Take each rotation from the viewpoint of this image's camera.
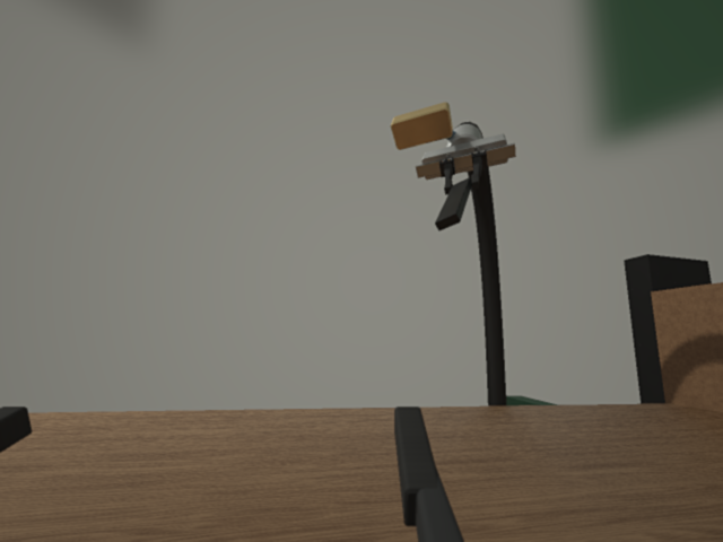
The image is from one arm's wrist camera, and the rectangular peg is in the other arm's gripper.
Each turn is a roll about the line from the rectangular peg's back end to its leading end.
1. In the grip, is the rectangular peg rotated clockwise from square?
No
